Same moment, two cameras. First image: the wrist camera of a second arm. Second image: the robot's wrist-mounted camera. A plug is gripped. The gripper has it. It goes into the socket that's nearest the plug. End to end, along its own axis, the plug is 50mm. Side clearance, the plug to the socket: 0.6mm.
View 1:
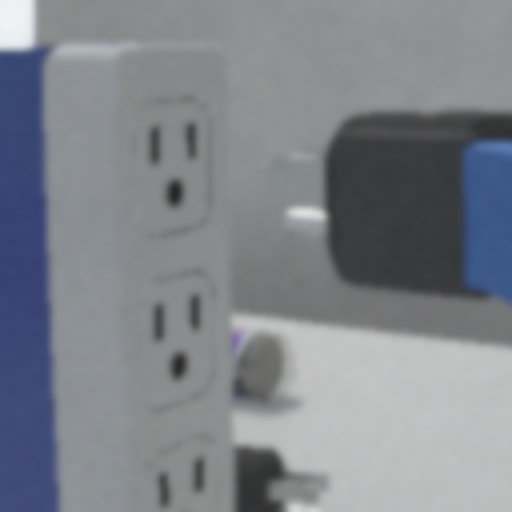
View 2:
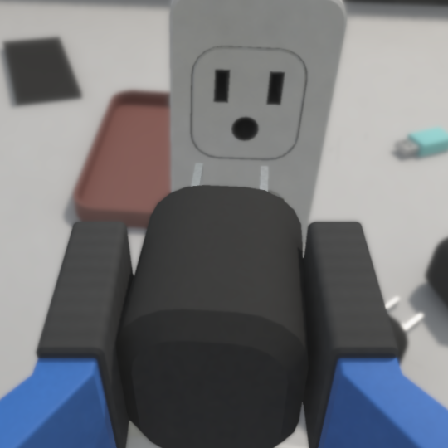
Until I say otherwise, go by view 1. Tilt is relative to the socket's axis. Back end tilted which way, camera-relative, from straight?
Toward the camera.

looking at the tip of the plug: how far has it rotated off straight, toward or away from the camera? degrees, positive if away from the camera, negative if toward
+5°

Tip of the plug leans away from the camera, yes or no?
Yes

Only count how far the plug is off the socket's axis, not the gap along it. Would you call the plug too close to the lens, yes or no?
Yes

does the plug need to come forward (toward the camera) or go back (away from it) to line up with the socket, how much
back, 4 mm

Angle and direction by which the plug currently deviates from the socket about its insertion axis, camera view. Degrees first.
3° counterclockwise

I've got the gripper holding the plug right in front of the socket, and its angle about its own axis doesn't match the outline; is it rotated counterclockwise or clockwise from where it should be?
It's rotated 3° counterclockwise from where it should be.

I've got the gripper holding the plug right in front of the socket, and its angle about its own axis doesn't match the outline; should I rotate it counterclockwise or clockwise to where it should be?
Rotate it 3° clockwise.

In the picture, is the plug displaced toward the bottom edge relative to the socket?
Yes

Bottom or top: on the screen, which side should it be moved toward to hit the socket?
top

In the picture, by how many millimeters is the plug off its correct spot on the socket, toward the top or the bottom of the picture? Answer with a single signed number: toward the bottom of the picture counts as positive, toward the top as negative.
+4 mm
